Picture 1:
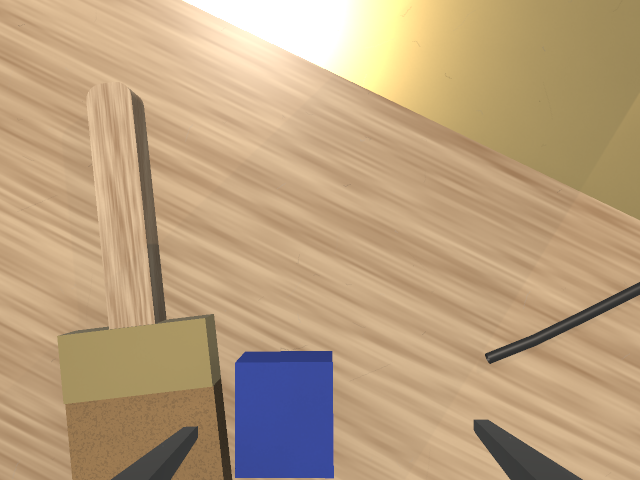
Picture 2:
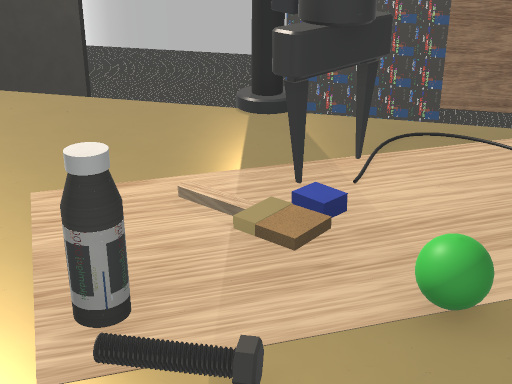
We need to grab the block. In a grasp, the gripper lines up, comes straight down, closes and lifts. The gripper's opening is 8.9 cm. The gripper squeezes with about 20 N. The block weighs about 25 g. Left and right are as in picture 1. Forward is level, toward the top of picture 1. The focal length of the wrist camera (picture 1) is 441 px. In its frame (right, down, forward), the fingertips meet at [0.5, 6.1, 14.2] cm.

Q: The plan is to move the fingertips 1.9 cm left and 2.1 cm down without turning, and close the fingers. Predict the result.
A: It's held firmly, and lifts cleanly.

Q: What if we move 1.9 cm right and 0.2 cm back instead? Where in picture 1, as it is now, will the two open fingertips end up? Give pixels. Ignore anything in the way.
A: [256, 438] and [533, 432]

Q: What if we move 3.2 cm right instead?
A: [297, 432] and [575, 425]

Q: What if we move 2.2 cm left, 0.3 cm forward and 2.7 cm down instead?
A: [163, 395] and [393, 389]

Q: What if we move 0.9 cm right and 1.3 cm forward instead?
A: [225, 392] and [500, 385]
